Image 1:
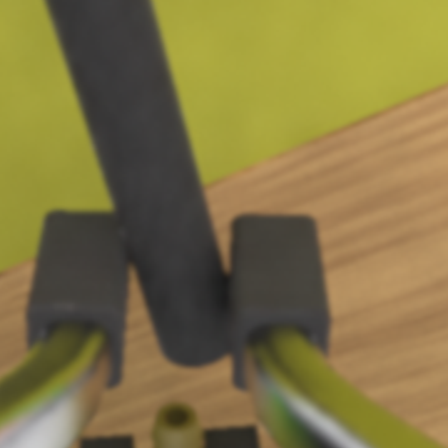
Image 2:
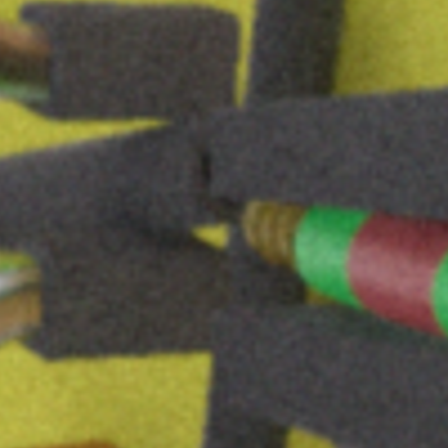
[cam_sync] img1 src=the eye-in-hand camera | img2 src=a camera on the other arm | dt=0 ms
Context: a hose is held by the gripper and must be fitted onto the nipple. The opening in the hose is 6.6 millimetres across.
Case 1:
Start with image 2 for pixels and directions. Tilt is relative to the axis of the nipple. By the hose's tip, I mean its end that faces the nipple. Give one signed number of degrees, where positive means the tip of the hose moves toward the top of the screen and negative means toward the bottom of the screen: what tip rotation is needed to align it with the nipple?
-11.9
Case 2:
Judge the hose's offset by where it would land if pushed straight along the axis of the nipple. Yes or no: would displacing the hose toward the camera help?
Yes
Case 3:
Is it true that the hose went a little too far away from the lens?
Yes
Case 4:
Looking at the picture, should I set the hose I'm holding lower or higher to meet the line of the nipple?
lower
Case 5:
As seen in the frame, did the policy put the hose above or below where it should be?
Above
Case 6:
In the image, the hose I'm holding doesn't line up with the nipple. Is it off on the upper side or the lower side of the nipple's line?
upper
